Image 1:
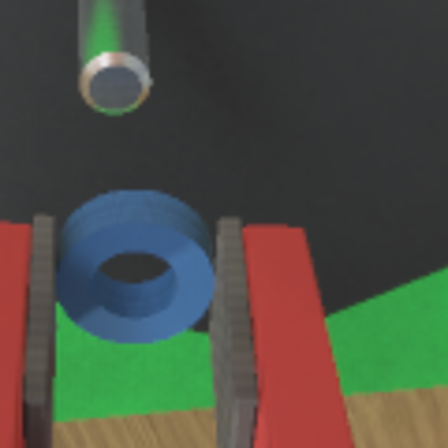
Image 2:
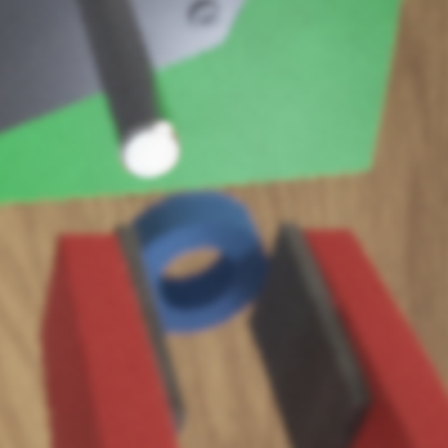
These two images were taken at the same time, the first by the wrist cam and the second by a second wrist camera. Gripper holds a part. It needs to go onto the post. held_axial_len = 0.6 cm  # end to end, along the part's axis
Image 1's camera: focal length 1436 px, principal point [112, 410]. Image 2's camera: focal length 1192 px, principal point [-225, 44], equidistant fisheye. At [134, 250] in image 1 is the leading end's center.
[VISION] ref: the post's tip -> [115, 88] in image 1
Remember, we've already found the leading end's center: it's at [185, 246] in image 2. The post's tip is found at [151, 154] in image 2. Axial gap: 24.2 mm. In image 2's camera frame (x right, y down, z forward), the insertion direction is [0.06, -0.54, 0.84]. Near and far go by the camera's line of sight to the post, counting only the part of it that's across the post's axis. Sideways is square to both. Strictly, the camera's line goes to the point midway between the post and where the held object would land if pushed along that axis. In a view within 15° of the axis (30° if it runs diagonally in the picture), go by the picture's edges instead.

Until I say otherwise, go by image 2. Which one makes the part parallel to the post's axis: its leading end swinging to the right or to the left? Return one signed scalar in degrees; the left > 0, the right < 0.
-2
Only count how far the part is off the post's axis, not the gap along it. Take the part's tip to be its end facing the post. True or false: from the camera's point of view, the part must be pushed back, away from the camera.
True
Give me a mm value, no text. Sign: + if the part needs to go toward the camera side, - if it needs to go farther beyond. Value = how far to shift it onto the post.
-6
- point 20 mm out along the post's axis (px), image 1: [120, 186]
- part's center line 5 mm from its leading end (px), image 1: [135, 280]
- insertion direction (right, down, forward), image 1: [-0.03, -0.70, 0.72]
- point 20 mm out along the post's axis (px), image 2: [181, 256]
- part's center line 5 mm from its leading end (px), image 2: [194, 275]
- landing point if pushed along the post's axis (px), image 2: [147, 121]
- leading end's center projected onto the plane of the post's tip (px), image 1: [127, 127]
